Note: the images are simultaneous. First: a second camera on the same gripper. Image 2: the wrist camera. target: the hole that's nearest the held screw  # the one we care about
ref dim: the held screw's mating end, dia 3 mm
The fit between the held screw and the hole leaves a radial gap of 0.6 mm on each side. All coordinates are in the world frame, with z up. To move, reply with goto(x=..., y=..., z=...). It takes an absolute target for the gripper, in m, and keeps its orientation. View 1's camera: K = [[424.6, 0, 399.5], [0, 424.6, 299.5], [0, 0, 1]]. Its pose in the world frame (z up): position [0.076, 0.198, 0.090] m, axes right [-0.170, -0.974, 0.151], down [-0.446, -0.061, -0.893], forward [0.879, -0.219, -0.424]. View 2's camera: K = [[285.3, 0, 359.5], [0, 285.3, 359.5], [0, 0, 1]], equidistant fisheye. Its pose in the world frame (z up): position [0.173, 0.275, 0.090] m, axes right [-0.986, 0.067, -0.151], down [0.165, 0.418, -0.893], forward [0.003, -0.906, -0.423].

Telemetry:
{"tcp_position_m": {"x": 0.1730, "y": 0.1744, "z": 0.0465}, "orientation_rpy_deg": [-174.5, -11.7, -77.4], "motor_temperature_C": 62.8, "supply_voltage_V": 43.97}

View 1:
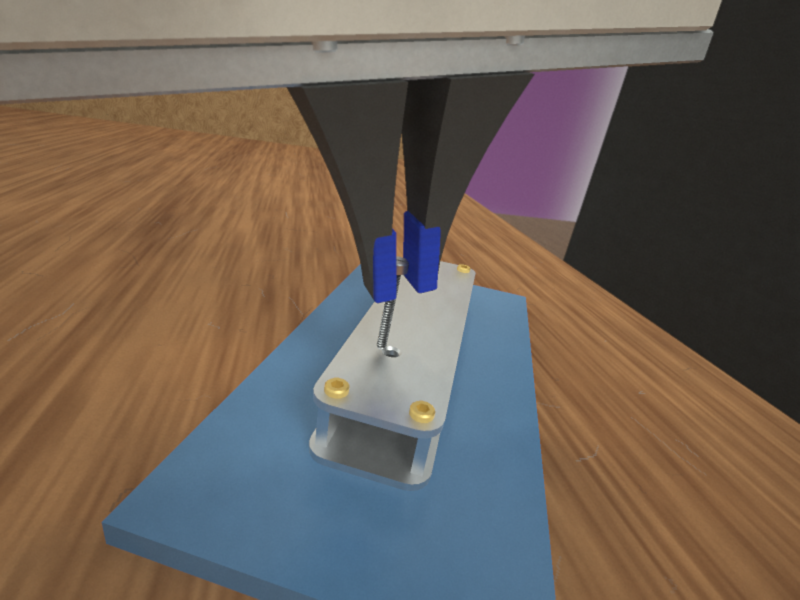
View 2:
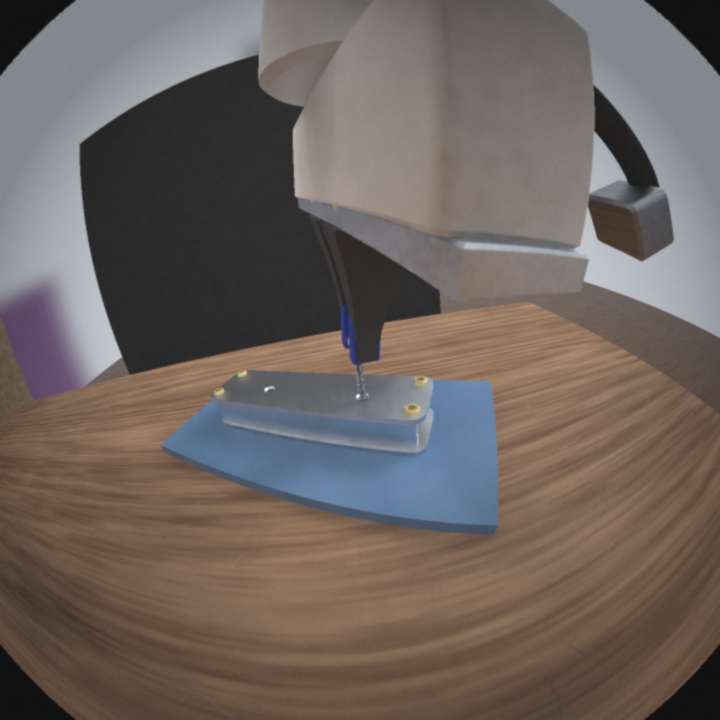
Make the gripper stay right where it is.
goto(x=0.1730, y=0.1744, z=0.0465)
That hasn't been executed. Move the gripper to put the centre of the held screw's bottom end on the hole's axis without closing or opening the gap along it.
goto(x=0.1730, y=0.1712, z=0.0465)
